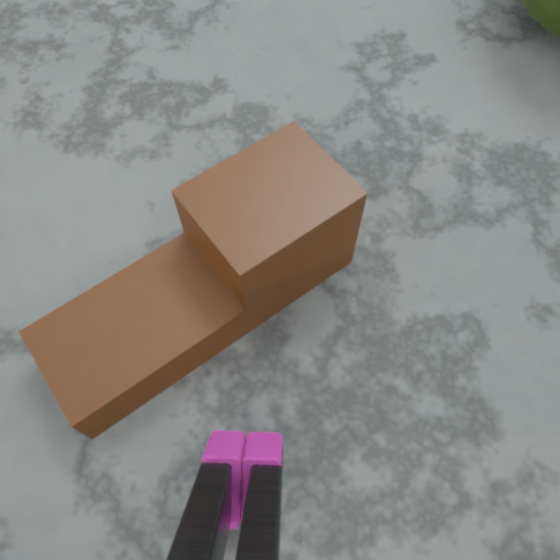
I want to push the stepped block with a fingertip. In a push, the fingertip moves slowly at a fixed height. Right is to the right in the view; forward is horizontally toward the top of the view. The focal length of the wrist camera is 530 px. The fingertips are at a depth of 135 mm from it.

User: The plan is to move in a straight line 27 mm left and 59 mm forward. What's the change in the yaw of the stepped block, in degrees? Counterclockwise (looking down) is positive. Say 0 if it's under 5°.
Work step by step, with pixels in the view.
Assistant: The push goes from (246, 464) to (164, 263).
In the view, it goes mostly up.
The center of mass is at (223, 266). Projected to the push's height, it's at (226, 278).
The push's line passes left of the center of mass.
Pushing up, left of the center of mass, turns it clockwise.
Answer: -49
